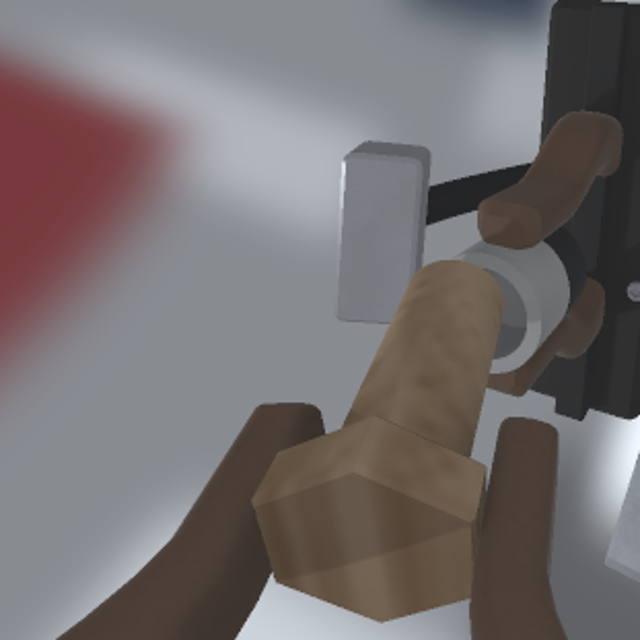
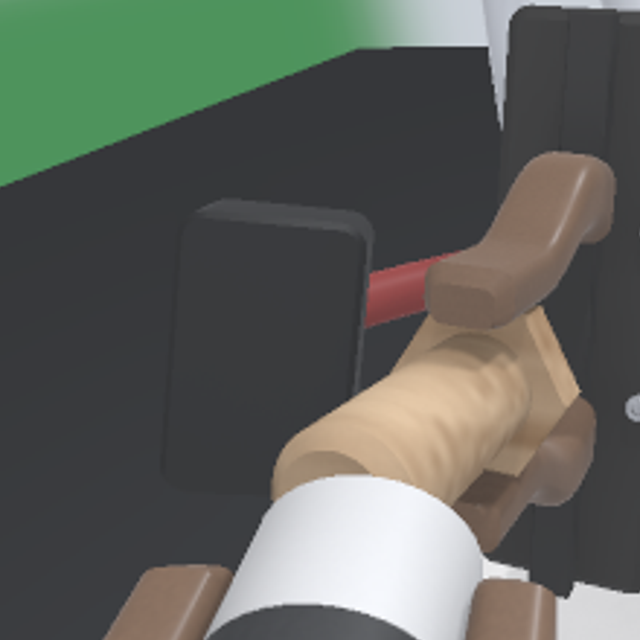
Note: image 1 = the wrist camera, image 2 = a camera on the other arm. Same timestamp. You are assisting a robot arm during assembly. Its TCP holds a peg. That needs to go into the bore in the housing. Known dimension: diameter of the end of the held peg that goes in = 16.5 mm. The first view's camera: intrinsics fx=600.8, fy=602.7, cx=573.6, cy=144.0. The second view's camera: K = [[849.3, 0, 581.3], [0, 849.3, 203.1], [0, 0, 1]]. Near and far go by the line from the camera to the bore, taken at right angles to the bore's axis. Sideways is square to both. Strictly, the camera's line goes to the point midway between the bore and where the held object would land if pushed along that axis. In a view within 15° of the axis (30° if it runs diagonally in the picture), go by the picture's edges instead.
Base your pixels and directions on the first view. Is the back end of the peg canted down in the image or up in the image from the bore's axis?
down
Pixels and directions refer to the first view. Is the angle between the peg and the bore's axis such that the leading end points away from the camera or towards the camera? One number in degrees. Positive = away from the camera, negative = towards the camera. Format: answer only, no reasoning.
+2
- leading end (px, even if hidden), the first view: (458, 292)
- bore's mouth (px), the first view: (483, 313)
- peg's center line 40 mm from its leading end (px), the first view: (378, 525)
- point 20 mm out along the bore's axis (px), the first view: (416, 371)
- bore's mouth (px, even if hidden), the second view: (370, 561)
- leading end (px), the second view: (332, 511)
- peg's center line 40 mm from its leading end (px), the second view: (485, 382)
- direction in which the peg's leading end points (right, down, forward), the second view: [-0.27, 0.12, -0.96]
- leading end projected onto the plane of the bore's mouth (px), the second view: (324, 532)
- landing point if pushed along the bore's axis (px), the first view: (466, 286)
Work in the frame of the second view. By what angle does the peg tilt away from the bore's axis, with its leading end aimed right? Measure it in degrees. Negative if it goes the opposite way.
-19
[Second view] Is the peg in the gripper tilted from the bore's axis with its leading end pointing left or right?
left
